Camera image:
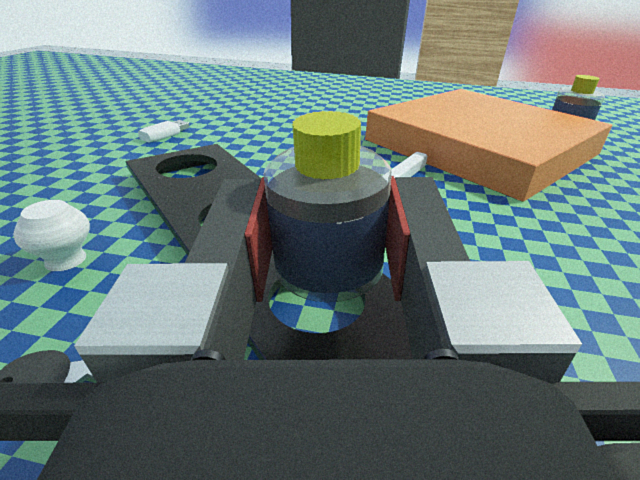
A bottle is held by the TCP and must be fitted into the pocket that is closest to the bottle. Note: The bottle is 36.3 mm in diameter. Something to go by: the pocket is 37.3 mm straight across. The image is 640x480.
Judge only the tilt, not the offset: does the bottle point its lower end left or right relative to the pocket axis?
right

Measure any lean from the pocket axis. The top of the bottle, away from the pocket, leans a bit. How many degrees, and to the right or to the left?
3° to the left

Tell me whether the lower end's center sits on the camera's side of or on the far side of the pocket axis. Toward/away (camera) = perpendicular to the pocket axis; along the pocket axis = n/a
camera's side

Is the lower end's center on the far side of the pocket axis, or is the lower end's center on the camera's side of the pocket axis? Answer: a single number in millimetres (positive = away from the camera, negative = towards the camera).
-8

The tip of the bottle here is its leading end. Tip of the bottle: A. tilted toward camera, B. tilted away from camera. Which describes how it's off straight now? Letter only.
B
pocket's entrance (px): (317, 296)
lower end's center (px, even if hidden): (329, 267)
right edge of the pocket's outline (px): (365, 298)
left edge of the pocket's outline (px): (268, 294)
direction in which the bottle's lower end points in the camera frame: [0.02, 0.81, 0.59]
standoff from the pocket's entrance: 20 mm
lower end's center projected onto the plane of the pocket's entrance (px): (327, 311)
